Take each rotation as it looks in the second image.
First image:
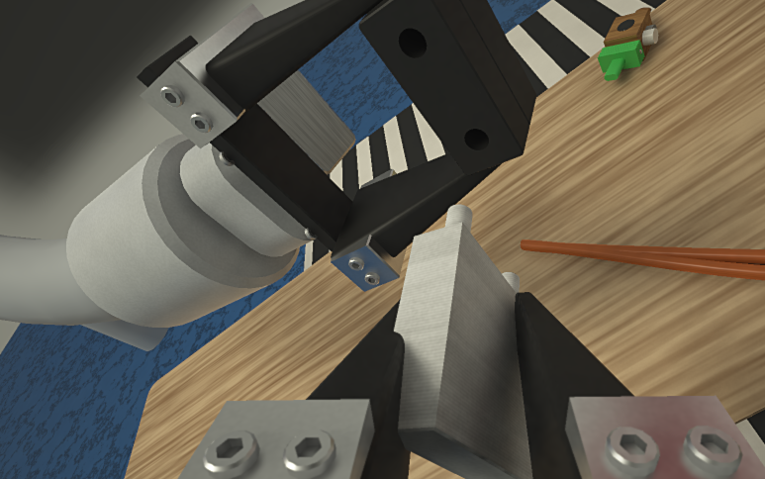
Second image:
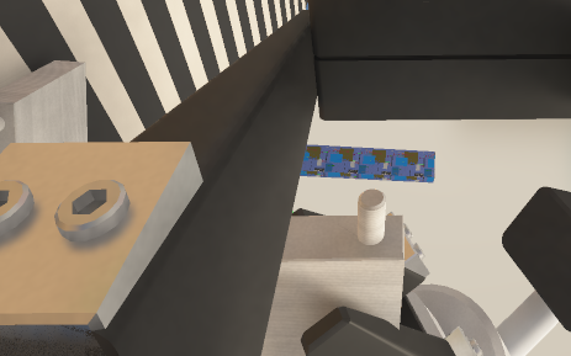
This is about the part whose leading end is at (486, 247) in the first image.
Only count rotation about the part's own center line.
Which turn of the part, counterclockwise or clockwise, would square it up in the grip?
counterclockwise
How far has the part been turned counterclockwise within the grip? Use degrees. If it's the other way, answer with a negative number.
-28
